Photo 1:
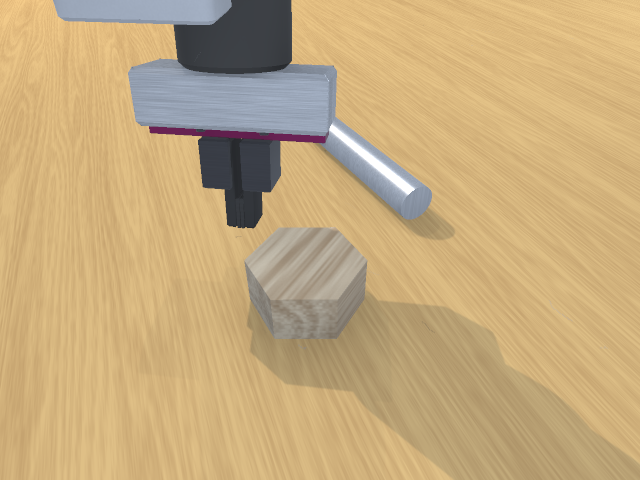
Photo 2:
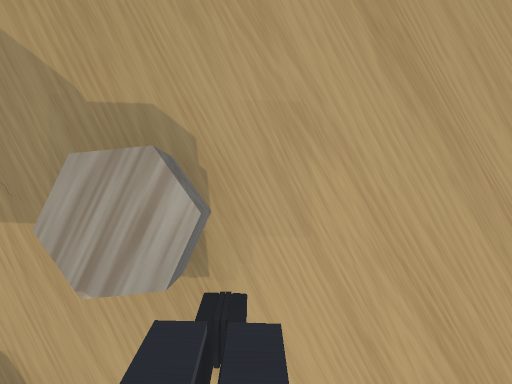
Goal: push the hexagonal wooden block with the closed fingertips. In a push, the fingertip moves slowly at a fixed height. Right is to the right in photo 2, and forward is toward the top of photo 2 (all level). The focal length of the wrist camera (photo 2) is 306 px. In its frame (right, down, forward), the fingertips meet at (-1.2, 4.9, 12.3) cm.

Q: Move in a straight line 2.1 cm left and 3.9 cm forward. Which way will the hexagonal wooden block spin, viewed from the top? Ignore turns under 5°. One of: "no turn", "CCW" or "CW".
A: CCW
